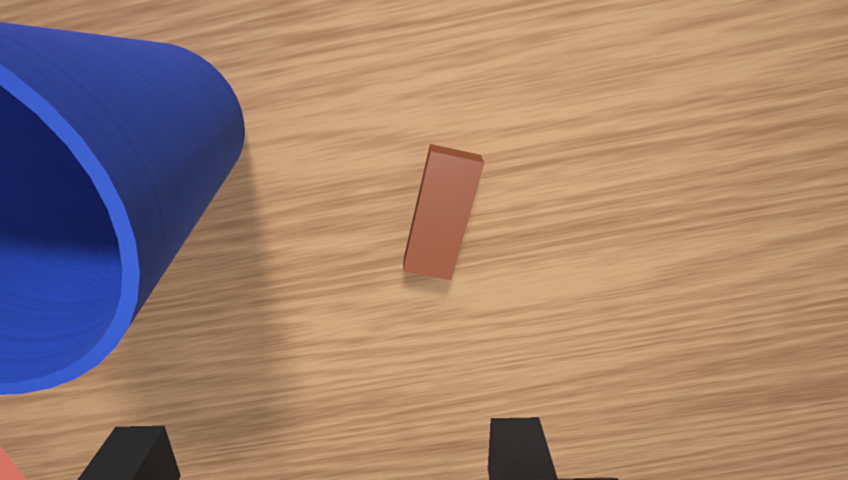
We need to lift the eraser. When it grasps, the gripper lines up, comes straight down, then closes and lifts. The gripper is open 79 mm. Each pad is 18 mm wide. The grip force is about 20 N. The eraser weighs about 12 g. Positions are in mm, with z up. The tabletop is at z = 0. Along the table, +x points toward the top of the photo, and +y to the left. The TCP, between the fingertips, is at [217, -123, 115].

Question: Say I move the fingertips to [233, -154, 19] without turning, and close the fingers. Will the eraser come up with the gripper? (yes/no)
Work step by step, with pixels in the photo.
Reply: Open fingertips: [343, 232] and [532, 228]
Their height above the table: 19 mm
Way in: clear.
Between the pads: nothing. They close 6 mm short of it.
Answer: no
